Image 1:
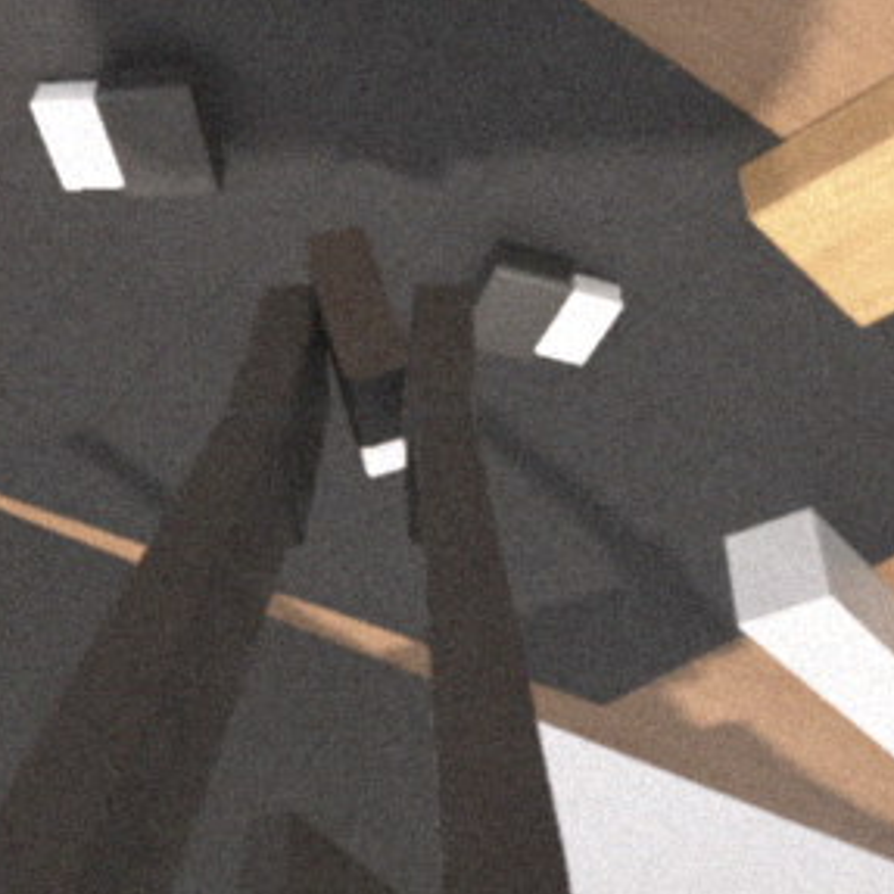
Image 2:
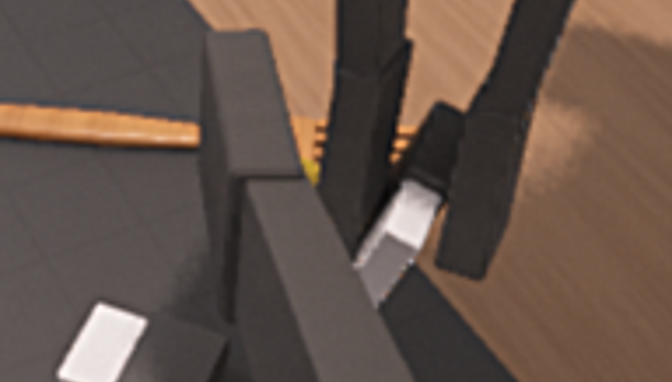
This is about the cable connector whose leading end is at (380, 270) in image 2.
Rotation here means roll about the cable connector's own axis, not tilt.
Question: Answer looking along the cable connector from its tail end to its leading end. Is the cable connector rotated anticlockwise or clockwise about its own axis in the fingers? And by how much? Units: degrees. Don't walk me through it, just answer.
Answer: 18 degrees anticlockwise
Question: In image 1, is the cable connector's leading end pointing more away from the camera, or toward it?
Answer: Away
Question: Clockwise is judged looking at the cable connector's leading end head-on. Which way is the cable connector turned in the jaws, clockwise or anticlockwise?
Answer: Clockwise
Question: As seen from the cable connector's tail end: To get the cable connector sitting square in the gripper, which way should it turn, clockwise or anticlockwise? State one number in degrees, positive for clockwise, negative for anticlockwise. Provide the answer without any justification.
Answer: 18
